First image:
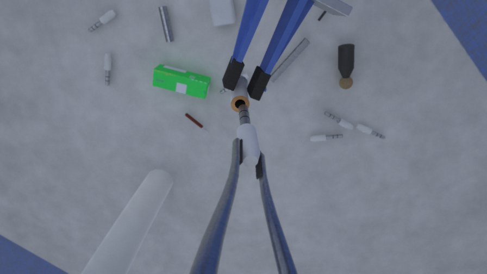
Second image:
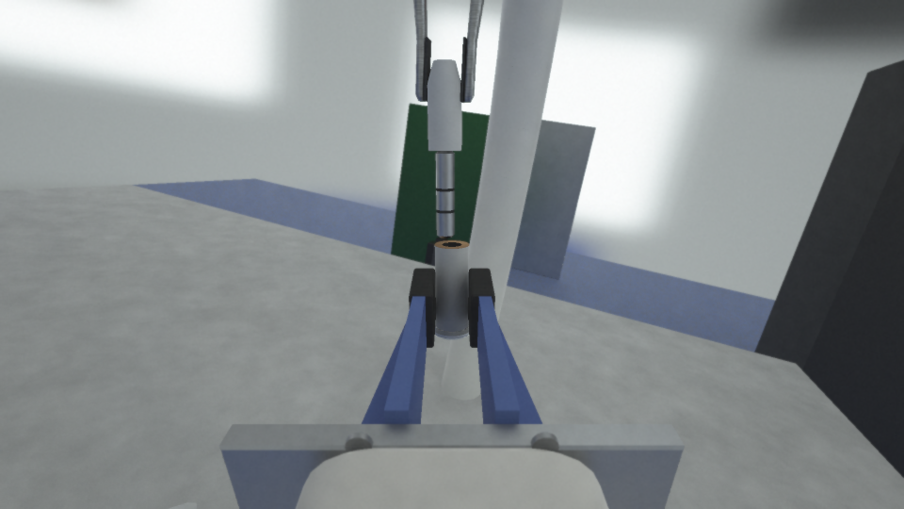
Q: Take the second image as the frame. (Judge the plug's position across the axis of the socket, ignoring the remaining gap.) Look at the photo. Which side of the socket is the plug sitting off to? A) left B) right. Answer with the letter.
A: A
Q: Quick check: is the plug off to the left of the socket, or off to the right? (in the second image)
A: It's off to the left.
